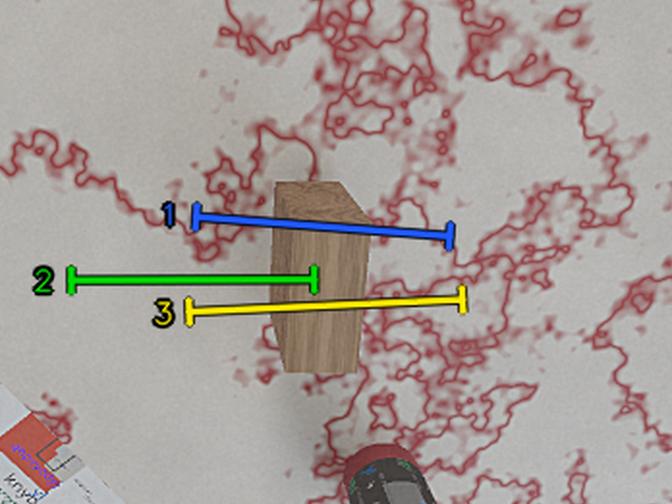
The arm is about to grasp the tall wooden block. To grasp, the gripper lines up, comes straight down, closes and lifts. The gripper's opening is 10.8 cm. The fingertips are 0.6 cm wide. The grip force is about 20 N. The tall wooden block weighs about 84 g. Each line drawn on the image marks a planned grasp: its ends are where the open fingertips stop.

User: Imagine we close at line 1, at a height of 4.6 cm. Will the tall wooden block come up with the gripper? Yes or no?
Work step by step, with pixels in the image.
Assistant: Open fingertips: (196, 216) and (449, 236)
Way in: clear.
The fingers overlap it by 2.5 cm from their tips.
Width at the pads: 3.1 cm
Once gripped, the pads press on it head-on.
Weight: about 84 g
Center of mass: (313, 271), 2.4 cm horizontally from the middle of where it's gripped
The pads can hold that.
Answer: Yes
